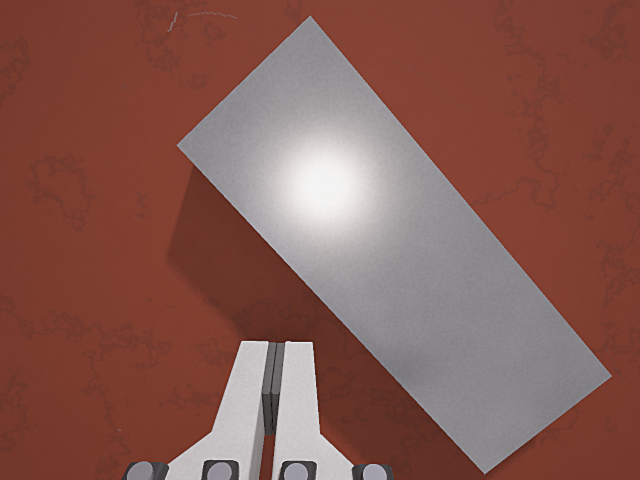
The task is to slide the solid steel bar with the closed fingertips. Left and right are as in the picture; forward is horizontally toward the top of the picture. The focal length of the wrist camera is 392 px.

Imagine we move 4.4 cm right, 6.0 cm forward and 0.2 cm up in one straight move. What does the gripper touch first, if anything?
The solid steel bar

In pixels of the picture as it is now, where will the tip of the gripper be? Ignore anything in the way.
(442, 150)

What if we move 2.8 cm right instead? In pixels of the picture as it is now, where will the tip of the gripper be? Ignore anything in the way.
(376, 363)
